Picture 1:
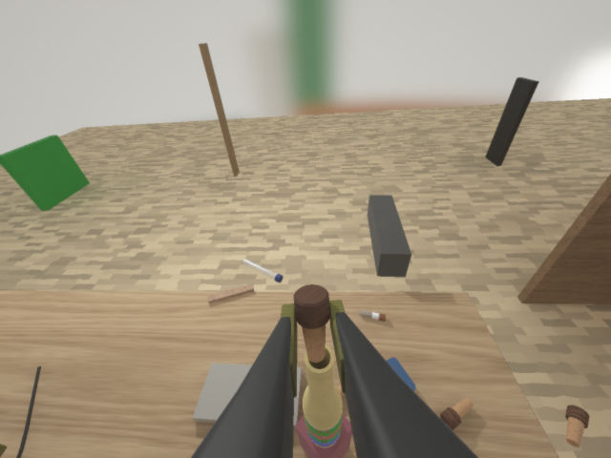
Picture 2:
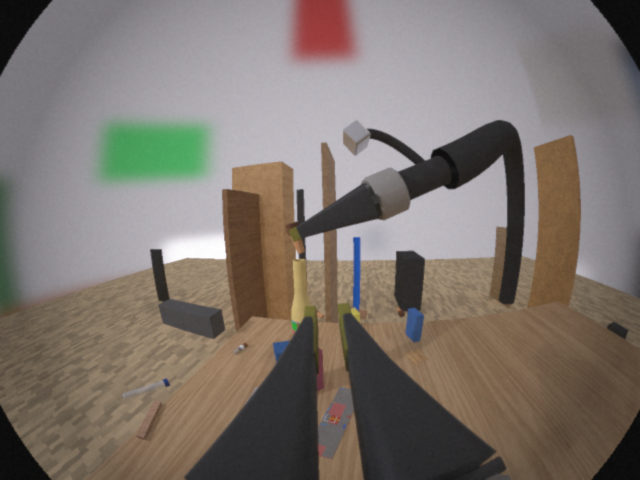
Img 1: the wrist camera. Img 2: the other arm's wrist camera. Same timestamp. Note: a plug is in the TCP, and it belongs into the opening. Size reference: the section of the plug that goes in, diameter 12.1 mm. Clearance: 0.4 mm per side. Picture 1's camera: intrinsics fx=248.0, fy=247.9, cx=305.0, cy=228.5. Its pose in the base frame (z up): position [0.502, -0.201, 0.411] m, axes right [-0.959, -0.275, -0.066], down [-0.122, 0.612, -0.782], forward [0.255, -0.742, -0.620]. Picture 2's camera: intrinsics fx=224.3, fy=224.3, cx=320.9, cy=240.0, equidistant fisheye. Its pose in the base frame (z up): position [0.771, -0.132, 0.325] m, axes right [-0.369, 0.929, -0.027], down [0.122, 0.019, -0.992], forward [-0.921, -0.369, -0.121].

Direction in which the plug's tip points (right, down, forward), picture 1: [0.08, 0.92, 0.37]
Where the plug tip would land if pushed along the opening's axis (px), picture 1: (316, 363)
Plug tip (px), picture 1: (316, 354)
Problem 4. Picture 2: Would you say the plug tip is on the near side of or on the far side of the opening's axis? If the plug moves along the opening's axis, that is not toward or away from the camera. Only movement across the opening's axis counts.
Near side
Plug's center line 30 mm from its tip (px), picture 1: (312, 309)
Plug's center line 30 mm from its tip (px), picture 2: (293, 230)
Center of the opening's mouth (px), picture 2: (299, 260)
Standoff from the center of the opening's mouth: 10.4 mm
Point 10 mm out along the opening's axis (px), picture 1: (318, 348)
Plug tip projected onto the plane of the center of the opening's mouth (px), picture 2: (301, 260)
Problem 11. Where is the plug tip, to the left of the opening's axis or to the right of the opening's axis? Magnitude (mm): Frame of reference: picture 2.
Right, 3.0 mm
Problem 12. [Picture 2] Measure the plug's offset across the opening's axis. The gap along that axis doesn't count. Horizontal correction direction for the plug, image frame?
left
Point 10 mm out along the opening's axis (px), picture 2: (298, 252)
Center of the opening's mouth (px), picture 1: (319, 357)
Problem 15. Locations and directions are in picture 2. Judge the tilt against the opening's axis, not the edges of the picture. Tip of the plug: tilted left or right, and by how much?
Right by 16°
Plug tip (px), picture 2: (301, 252)
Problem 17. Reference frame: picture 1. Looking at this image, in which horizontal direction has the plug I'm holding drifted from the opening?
To the left.
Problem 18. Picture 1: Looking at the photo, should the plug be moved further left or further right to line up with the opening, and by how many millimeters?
Further right, 1.6 mm
